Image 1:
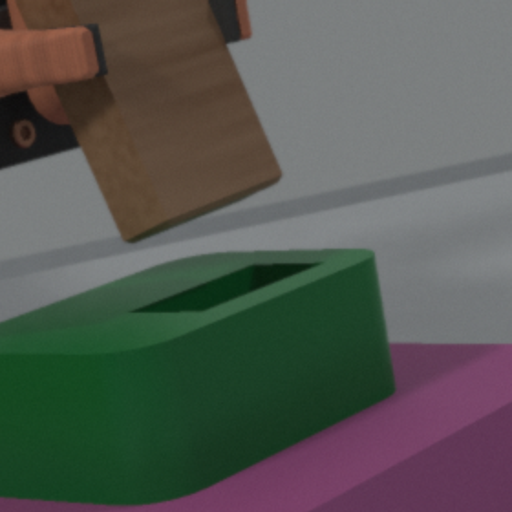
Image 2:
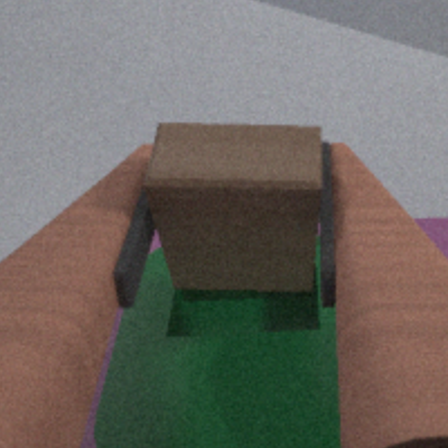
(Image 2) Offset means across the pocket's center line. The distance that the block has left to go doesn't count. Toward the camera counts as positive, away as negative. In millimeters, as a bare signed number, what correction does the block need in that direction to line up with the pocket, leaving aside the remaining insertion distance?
-1
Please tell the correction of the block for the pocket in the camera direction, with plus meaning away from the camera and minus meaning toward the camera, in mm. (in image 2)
+1 mm
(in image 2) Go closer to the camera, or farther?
Farther.
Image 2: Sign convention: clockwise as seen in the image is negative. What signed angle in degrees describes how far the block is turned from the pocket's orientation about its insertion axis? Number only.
-3
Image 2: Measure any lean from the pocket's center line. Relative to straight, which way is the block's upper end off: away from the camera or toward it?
Its upper end is off toward the camera.
